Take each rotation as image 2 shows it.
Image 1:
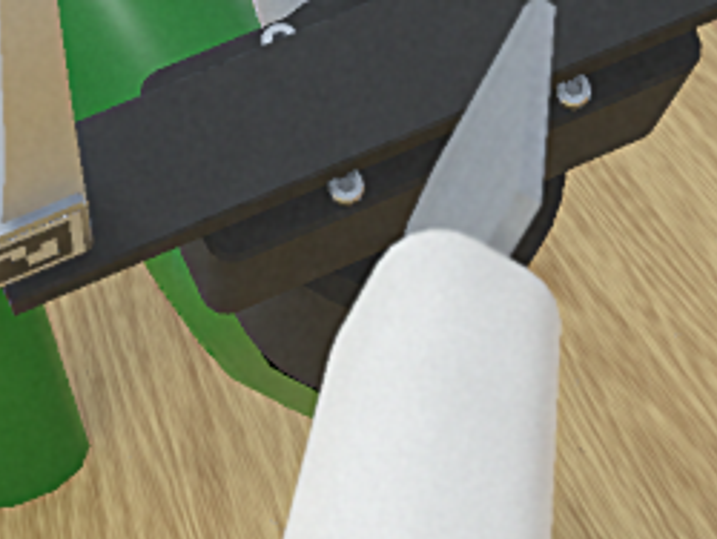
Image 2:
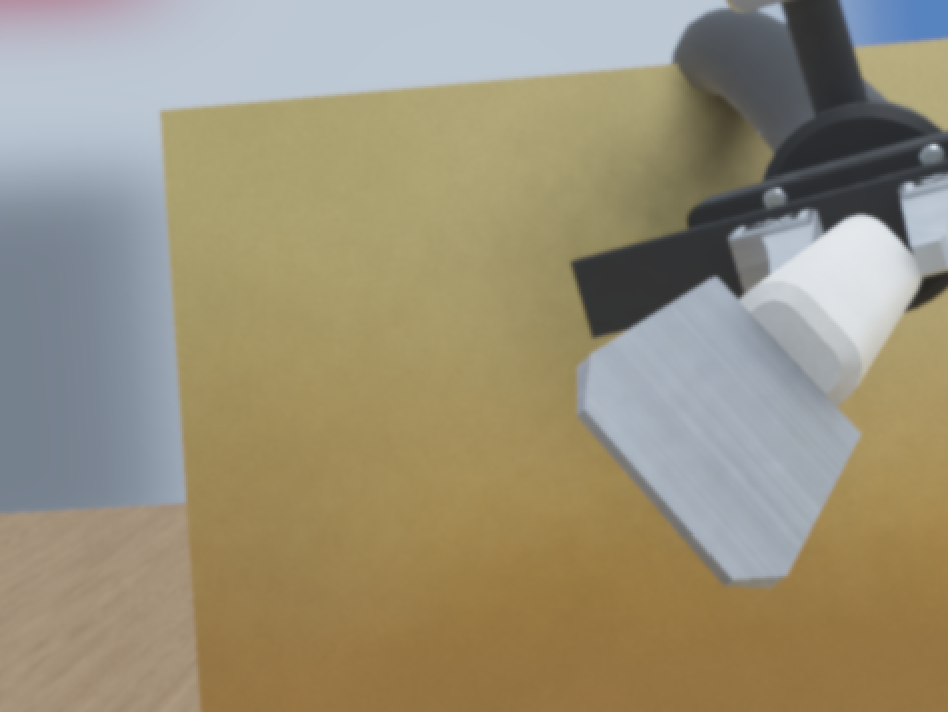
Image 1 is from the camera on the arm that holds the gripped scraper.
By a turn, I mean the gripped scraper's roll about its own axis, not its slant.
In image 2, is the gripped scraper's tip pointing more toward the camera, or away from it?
Toward

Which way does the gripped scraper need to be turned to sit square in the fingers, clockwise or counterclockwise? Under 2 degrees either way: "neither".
Clockwise
